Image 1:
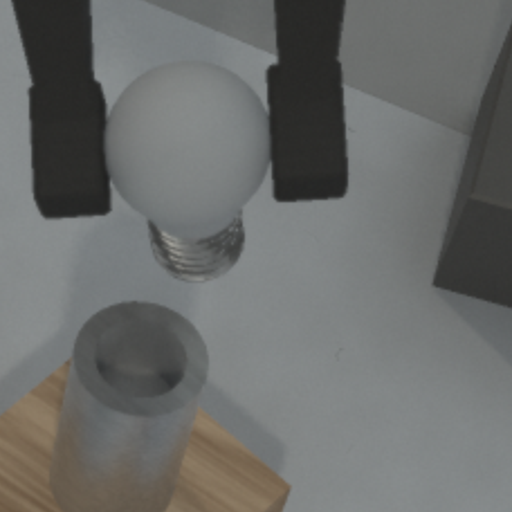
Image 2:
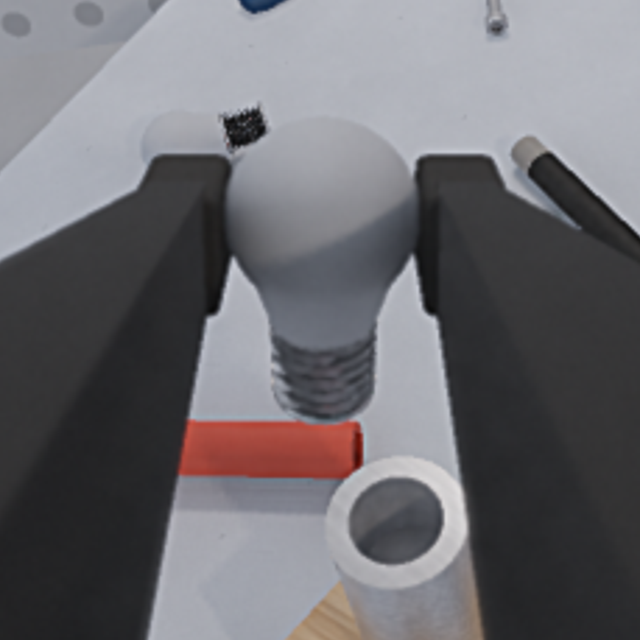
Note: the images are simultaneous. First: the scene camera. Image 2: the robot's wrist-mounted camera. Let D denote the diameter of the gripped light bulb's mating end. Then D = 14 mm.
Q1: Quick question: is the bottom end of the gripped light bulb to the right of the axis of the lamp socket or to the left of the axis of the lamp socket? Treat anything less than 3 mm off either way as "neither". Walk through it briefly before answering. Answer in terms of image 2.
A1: Leading end at [323, 387], lamp socket at [395, 519]
Gap along the axis ≈ 32.7 mm
Pushed straight in, it lands at [367, 525]
Its miss has a component of 28.5 px to the left
Scale that way ≈ 6.71 px/mm
Offset = 28.5 / 6.71 = 4.2 mm
Answer: left

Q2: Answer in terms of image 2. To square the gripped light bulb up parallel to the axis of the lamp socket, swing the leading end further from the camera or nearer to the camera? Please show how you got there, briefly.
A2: If it were straight, the gripped light bulb would be seen about 40° from end-on
It's seen about 43° from end-on
Its top leans 43 - 40 = 3° further from the camera, so its leading end points nearer to the camera
Answer: further

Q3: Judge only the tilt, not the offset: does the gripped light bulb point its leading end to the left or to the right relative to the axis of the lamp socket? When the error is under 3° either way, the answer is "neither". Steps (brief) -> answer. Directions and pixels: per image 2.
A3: Leading end at [323, 387]
30 mm back along its center line: [322, 206]
If it were straight, that would be at [271, 225]
The difference has a component of 54.0 px to the right
At about 8.59 px/mm, that's 54.0 / 8.59 = 6.3 mm
Its top leans asin(6.3 / 30) = 12° that way, so its leading end points to the left
Answer: left
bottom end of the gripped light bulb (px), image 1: [197, 243]
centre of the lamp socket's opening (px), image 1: [141, 358]
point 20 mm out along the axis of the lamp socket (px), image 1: [157, 290]
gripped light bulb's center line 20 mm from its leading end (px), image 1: [190, 176]
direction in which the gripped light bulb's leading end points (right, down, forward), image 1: [0.22, 0.43, 0.88]
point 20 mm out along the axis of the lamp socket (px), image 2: [372, 438]
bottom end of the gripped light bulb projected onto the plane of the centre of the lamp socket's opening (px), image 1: [167, 357]
